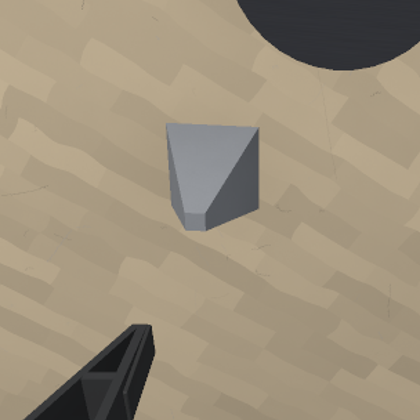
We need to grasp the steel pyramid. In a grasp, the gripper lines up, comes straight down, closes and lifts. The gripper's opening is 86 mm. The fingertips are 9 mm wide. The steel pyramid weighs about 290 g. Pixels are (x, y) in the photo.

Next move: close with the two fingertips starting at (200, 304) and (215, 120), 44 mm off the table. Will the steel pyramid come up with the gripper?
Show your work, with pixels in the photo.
Way in: clear.
The fingers overlap it by 9 mm from their tips.
Width at the pads: 13 mm
Once gripped, the pads press on it about 20° from head-on.
Weight: about 290 g
Center of mass: (208, 182), 4 mm horizontally from the middle of where it's gripped
The pads can hold that.
Answer: Yes
